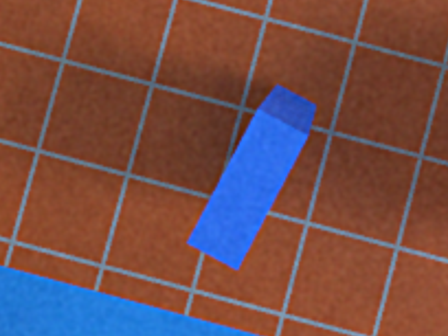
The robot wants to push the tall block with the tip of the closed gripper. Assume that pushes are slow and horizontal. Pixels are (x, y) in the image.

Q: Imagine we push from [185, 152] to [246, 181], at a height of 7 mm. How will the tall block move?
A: It slides, and turns counterclockwise by about 30° (seen from above).
